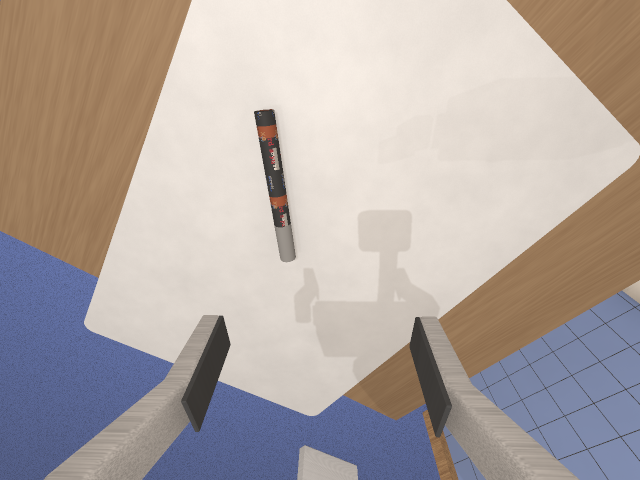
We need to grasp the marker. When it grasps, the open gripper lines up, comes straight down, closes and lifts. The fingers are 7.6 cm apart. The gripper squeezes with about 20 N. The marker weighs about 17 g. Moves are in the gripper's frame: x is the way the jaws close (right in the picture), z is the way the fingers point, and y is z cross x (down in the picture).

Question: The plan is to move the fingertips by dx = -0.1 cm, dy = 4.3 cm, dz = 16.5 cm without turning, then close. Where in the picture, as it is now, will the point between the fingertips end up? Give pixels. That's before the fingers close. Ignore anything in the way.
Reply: (323, 230)

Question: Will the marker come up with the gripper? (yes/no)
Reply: no

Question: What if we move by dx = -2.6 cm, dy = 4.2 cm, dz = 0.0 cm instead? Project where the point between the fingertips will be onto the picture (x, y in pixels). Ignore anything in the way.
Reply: (267, 389)

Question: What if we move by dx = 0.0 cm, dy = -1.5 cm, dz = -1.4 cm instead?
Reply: (316, 331)
